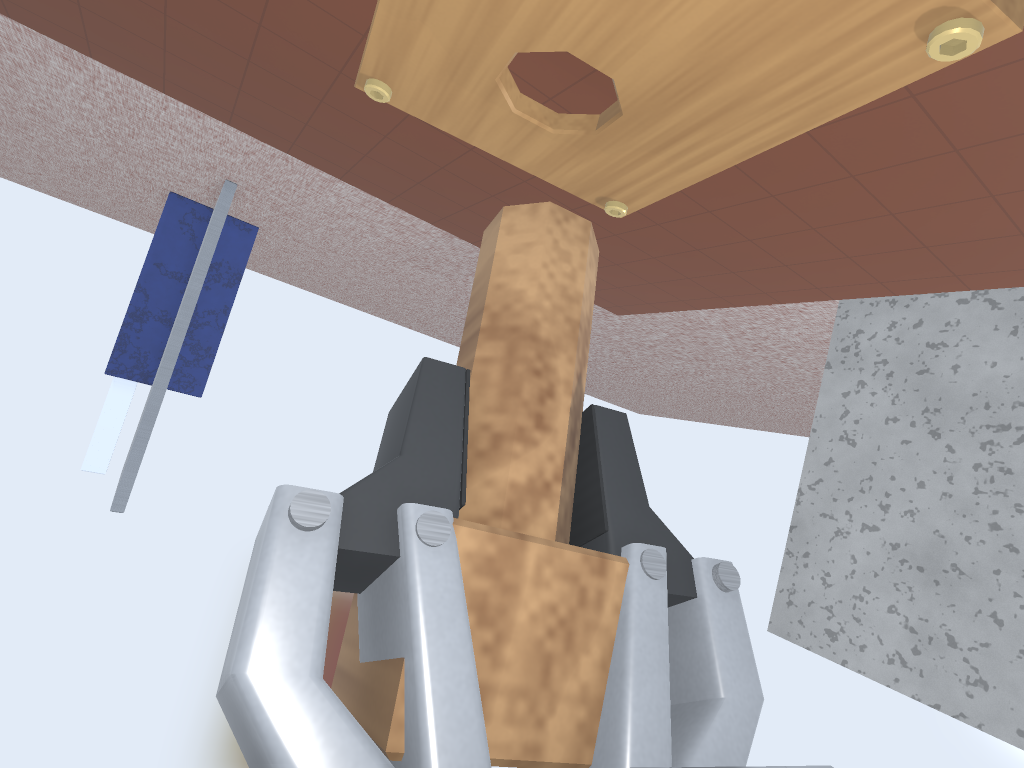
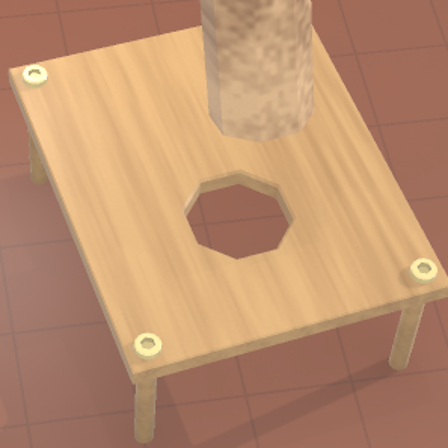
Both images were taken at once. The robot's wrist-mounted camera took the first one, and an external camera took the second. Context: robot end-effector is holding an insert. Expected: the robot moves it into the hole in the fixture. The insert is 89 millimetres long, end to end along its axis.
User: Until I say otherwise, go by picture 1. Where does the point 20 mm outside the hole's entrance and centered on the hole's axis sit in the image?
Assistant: (534, 183)

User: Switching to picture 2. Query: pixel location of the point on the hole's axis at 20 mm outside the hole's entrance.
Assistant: (244, 160)

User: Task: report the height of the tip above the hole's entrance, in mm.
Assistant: 32

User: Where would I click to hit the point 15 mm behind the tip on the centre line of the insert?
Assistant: (258, 55)

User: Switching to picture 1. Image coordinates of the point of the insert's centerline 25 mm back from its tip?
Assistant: (525, 348)

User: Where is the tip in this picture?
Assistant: (541, 241)

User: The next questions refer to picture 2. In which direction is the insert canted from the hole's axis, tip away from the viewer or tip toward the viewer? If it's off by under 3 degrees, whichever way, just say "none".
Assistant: Toward

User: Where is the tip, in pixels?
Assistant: (261, 114)

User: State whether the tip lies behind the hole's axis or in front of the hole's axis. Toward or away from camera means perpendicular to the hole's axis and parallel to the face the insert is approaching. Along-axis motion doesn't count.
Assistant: Behind

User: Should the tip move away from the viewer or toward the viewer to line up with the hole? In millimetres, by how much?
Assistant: 4 mm toward

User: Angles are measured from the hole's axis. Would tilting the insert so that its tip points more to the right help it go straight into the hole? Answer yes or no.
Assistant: no

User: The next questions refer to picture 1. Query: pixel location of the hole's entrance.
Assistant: (559, 97)

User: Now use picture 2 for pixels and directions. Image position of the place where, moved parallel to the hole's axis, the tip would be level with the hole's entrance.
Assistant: (250, 202)

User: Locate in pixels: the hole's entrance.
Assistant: (238, 213)

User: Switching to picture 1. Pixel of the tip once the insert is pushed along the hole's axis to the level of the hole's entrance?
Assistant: (581, 101)

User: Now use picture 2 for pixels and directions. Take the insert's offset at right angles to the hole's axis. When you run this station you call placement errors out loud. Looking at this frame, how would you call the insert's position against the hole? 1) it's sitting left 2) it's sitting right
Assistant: 2

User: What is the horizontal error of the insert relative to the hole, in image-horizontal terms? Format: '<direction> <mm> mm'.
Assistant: right 3 mm
